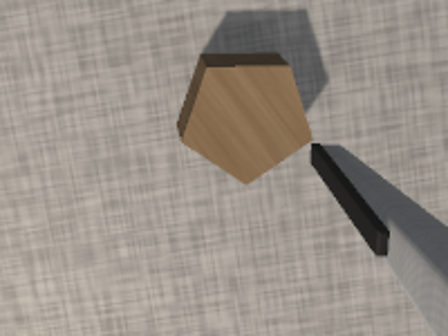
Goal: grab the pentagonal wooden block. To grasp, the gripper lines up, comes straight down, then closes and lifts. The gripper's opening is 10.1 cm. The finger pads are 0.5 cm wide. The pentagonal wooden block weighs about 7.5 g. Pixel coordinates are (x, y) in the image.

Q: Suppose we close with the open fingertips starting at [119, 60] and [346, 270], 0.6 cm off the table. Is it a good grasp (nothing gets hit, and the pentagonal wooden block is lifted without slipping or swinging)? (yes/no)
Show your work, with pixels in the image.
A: Way in: clear.
The fingers overlap it by 0.6 cm from their tips.
They meet a corner or a slope.
That's too steep for friction to hold.
Answer: no
